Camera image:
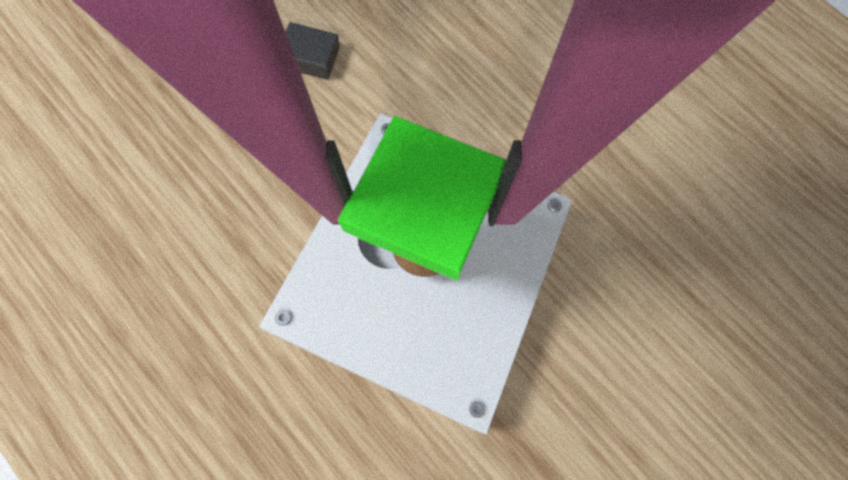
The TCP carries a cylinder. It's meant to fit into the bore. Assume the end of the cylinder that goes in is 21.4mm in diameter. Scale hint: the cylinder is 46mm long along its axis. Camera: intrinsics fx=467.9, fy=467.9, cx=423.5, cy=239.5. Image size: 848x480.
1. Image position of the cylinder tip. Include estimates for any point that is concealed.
x=424, y=246

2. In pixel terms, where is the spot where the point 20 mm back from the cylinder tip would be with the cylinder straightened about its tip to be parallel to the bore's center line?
x=432, y=225

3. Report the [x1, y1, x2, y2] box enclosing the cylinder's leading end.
[396, 219, 452, 273]

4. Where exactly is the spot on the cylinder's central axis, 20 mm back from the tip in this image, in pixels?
x=424, y=225

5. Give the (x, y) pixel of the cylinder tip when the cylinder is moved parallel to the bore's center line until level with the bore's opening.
x=421, y=253

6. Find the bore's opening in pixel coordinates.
x=389, y=238

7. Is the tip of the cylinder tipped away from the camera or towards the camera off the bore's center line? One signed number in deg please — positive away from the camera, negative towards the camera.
1

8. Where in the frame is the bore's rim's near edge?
x=381, y=268

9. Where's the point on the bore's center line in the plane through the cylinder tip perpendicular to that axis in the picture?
x=390, y=229

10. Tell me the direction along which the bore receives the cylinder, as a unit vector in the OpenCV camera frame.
[-0.11, 0.31, 0.95]

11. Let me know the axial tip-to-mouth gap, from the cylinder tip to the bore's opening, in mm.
9.0

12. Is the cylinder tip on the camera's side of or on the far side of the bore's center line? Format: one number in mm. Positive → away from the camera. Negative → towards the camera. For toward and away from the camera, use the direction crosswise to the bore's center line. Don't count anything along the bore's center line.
-2.7

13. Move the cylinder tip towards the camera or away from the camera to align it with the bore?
Away

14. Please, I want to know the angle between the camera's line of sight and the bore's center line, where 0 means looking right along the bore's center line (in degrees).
18

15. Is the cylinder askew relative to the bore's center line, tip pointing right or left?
Right

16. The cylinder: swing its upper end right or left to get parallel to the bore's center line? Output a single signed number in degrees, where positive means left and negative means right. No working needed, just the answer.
-6

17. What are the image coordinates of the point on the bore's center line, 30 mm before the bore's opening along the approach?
x=393, y=205

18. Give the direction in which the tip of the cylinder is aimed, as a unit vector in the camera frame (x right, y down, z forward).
[0.00, 0.30, 0.95]

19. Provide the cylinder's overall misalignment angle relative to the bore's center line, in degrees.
6
